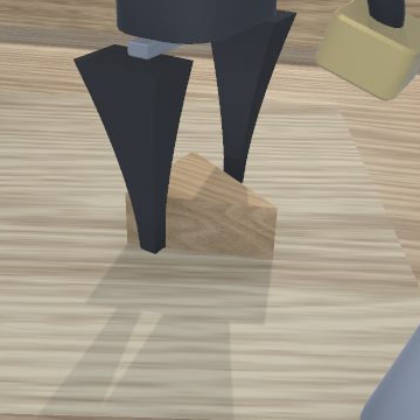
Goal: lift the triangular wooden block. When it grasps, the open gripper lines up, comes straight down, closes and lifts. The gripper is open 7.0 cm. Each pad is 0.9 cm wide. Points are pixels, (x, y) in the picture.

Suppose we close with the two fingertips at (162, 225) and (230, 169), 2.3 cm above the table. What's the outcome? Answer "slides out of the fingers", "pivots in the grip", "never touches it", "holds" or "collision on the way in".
holds
